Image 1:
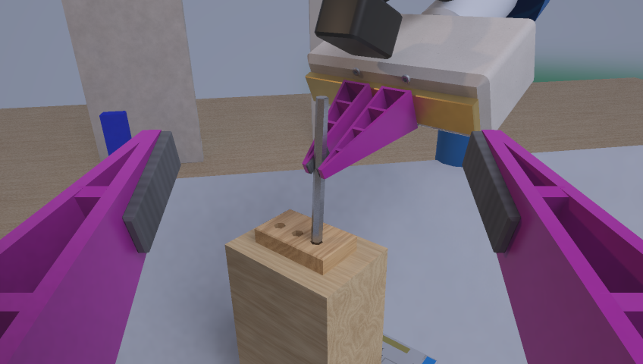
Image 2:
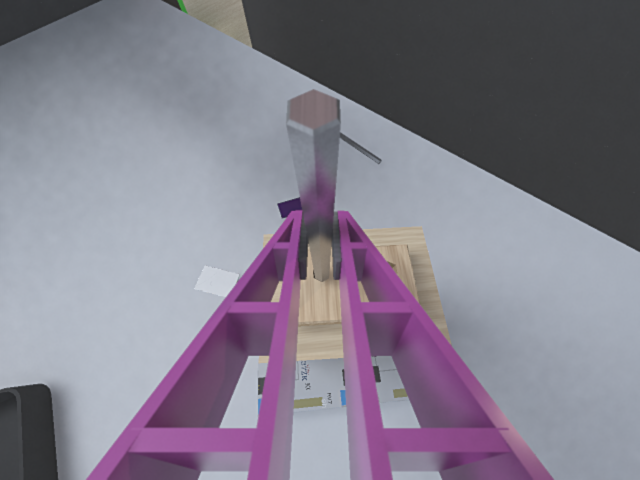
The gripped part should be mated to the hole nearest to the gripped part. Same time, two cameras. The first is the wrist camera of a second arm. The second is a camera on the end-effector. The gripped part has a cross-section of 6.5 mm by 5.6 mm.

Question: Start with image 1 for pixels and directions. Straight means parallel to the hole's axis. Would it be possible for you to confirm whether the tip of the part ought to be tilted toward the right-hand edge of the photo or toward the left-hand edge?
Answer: It ought to be tilted toward the right-hand edge.

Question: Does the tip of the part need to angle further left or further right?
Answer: Further right

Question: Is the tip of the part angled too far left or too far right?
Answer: Too far left

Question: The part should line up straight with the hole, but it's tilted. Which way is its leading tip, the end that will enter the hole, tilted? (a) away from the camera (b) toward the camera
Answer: b

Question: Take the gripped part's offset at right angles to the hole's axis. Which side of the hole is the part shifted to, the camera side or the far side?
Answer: The far side, 0.9 mm.

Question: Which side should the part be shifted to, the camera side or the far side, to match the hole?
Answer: The camera side, 0.9 mm.

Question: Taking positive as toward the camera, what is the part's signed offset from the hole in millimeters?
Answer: -0.9 mm
